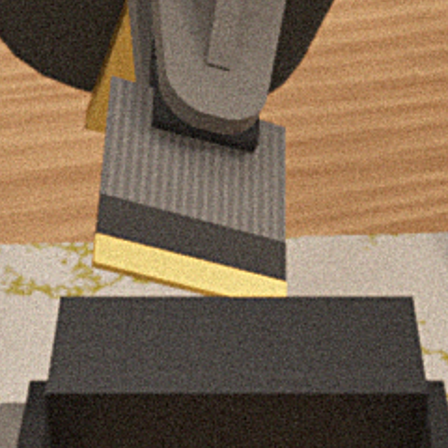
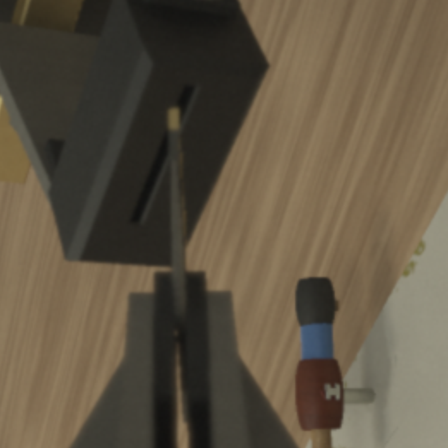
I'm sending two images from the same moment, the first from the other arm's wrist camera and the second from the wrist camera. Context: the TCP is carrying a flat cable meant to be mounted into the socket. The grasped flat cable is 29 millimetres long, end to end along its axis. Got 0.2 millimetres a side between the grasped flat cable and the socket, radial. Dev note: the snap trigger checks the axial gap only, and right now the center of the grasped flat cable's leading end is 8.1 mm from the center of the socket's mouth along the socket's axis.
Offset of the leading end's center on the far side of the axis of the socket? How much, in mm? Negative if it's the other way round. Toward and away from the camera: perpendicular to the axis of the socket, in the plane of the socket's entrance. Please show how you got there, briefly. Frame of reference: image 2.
Image 2: leading end at (178, 184), socket at (162, 158)
Image 1: leading end at (191, 289), socket at (211, 340)
Let g be the gap along the axis, d the offset away from image 2's camera, and s the offset to the right in image 2
s ≈ 0.8 mm
In image 2 it looks 3.7 mm out along the axis: 0.68 g + 0.73 d = 3.7
In image 1 it looks 5.8 mm out along the axis: 0.66 g - 0.4 d - 0.63 s = 5.8
Solving: g = 8.1 mm, d = -2.4 mm
=> -2.4
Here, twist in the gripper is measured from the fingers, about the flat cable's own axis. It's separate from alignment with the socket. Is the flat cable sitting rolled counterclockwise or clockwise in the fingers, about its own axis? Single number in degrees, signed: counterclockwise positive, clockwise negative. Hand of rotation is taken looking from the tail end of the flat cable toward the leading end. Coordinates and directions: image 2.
2
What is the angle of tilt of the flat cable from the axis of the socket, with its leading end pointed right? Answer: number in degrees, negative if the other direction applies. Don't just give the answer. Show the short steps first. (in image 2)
Leading end at (178, 184)
20 mm back along its center line: (180, 295)
If it were straight, that would be at (219, 298)
The difference has a component of 36.0 px left
At about 8.73 px/mm, that's 36.0 / 8.73 = 4.1 mm
Its tail end leans asin(4.1 / 20) = 12° that way, so its leading end points right
=> 12
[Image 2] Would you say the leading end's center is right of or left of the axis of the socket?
Right
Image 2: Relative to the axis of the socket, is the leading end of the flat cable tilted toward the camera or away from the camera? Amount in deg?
Away, 7°
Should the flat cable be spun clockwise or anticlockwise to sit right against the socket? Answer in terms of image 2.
clockwise
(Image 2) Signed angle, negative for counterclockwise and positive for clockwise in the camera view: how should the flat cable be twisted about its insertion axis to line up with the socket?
22°
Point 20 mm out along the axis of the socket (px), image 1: (214, 230)
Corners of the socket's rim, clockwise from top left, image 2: (186, 86), (197, 87), (140, 224), (130, 223)
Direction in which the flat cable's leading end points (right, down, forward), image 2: [-0.01, -0.69, 0.72]
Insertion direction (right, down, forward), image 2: [-0.24, -0.72, 0.66]
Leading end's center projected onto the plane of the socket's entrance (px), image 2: (163, 143)
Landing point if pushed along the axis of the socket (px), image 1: (189, 335)
